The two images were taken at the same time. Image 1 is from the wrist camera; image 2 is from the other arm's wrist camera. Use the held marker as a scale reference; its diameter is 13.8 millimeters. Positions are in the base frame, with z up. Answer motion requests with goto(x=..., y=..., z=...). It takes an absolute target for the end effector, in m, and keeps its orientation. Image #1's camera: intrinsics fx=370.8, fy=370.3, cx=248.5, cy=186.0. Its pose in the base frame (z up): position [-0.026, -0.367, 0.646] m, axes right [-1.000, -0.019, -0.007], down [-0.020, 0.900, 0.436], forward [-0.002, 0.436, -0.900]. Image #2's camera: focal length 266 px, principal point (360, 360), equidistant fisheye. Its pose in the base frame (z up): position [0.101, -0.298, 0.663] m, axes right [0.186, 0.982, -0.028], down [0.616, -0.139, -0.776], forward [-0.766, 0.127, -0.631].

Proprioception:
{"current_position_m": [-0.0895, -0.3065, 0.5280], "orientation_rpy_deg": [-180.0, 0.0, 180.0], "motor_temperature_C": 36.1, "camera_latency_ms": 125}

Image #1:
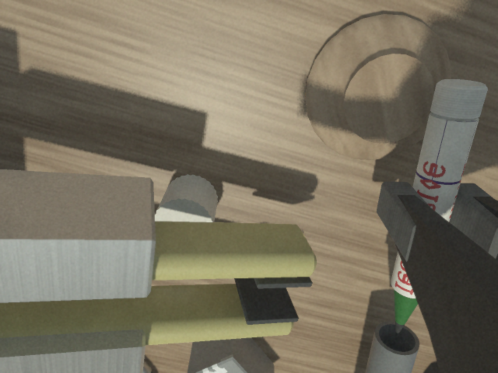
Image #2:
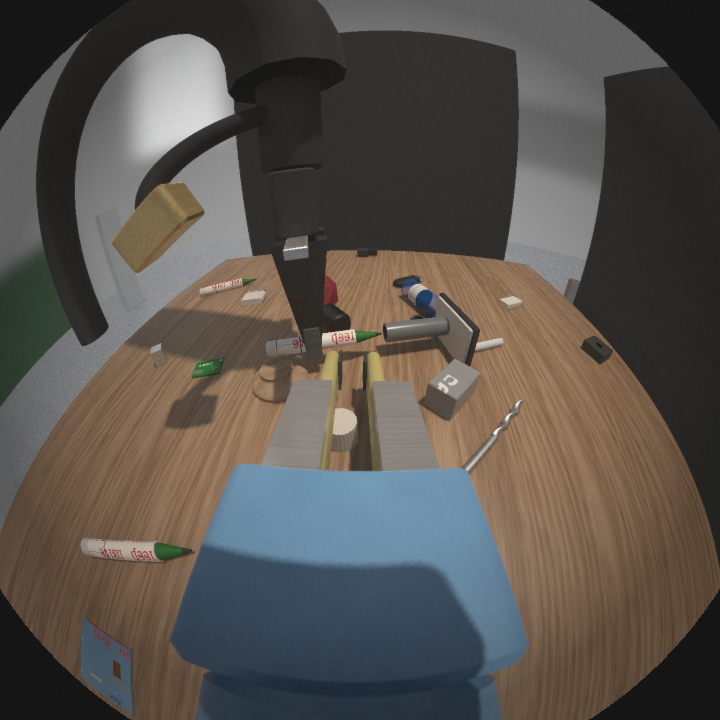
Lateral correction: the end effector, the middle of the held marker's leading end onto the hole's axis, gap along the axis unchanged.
goto(x=-0.0897, y=-0.3065, z=0.5282)
